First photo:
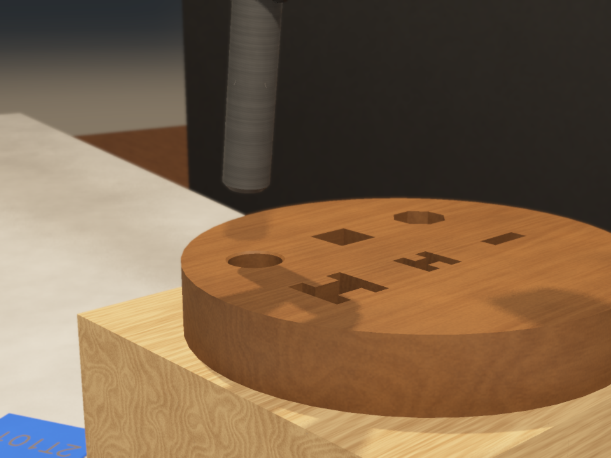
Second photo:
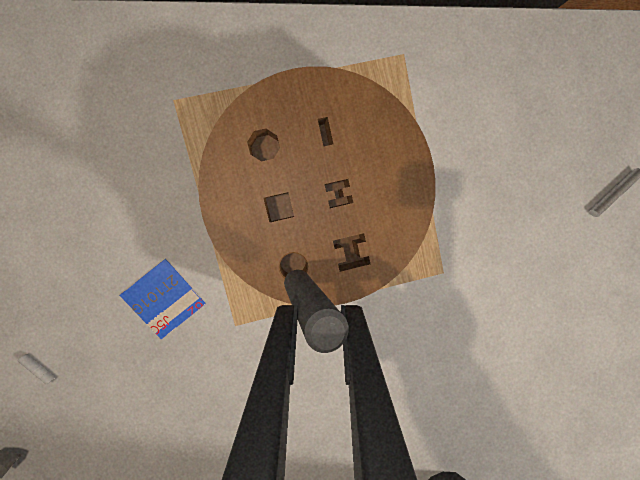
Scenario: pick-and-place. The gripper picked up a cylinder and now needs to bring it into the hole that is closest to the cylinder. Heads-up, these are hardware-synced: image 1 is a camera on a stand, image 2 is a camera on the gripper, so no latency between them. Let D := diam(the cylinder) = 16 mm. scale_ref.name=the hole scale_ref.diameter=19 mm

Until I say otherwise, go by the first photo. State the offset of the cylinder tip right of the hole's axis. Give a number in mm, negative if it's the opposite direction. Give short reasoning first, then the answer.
Leading end at (245, 187), hole at (255, 259)
Gap along the axis ≈ 26.2 mm
Pushed straight in, it lands at (247, 262)
Its miss has a component of 7.8 px left
Scale that way ≈ 2.9 px/mm
Offset = 7.8 / 2.9 = 2.7 mm
So: -2.7
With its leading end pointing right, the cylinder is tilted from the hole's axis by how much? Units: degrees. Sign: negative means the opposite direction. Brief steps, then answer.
Leading end at (245, 187)
50 mm back along its center line: (254, 39)
If it were straight, that would be at (242, 37)
The difference has a component of 12.3 px right
At about 3.11 px/mm, that's 12.3 / 3.11 = 4.0 mm
Its back end leans asin(4.0 / 50) = 5° that way, so its leading end points left
So: -5
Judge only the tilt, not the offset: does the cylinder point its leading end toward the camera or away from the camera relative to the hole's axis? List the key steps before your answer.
If it were straight, the cylinder would be seen about 77° from end-on
It's seen about 72° from end-on
Its back end leans 77 - 72 = 5° toward the camera, so its leading end points away from the camera
So: away
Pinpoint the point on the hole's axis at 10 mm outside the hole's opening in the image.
(254, 231)
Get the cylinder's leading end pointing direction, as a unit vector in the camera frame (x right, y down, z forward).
[-0.08, 0.94, 0.34]
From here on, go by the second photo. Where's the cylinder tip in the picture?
(297, 282)
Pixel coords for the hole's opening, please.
(293, 266)
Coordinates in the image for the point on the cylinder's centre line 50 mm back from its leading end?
(311, 306)
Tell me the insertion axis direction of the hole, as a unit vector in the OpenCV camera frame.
[-0.09, -0.10, 0.99]
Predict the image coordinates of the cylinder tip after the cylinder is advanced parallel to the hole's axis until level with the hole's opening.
(296, 272)
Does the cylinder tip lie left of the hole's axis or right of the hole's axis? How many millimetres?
right, 1.9 mm
